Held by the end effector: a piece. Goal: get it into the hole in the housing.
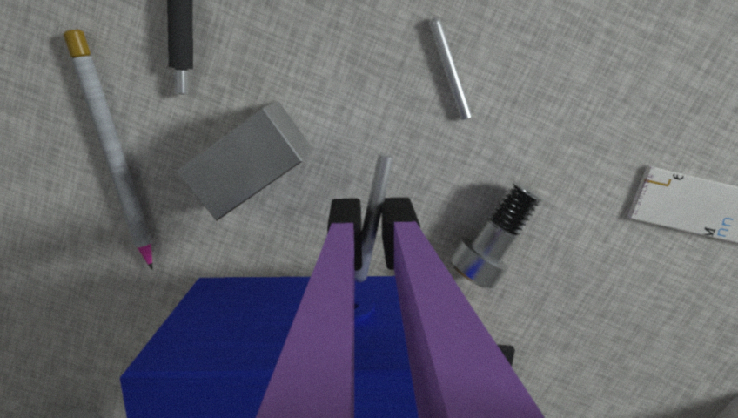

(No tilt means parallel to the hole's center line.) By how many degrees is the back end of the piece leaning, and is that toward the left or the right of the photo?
12.6°, toward the right.
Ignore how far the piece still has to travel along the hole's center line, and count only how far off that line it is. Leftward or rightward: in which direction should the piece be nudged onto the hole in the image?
Leftward
